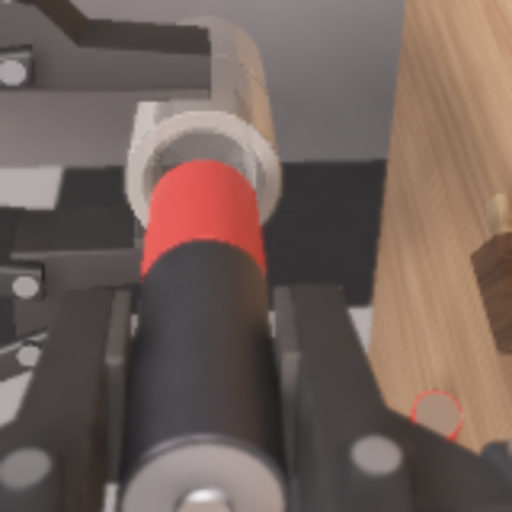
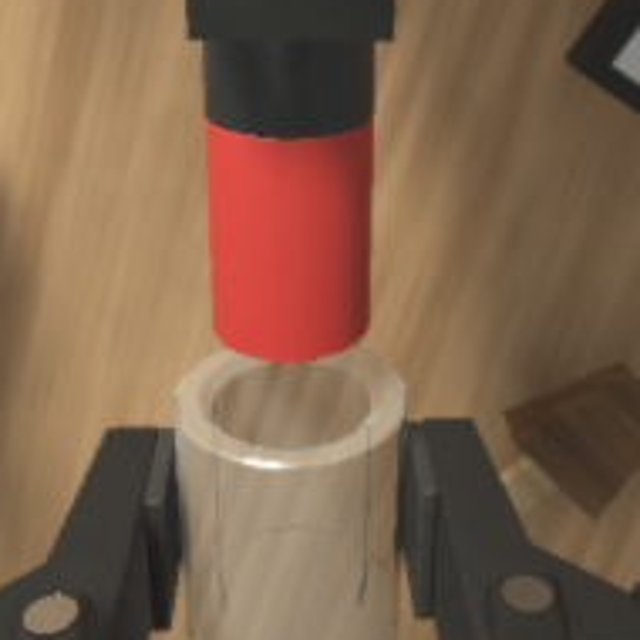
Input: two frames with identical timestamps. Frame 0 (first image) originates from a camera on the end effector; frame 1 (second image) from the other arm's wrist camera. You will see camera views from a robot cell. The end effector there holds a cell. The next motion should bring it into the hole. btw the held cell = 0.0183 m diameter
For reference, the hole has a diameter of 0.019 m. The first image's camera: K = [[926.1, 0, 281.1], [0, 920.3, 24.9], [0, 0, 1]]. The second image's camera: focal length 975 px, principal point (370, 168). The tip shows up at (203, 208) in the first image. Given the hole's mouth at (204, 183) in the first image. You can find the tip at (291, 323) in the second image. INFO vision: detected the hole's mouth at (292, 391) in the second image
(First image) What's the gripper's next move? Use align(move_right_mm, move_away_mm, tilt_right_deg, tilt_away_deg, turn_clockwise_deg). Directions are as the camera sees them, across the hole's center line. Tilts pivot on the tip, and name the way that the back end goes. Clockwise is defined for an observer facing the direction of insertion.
align(0.0, 0.0, 0, 0, 0)
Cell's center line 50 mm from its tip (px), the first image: (203, 410)
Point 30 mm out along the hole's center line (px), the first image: (203, 275)
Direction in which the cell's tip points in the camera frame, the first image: [-0.08, -0.29, 0.95]
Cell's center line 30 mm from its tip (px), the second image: (289, 73)
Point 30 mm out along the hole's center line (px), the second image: (290, 155)
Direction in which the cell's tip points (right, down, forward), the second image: [-0.02, 0.94, 0.34]
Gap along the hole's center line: 9.3 mm
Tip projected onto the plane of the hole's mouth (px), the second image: (292, 391)
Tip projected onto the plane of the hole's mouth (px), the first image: (204, 183)
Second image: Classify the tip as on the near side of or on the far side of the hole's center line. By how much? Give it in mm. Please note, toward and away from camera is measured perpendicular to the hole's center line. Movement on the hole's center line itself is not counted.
0.0 mm
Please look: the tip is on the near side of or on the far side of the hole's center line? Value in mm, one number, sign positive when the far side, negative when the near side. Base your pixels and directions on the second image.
0.0
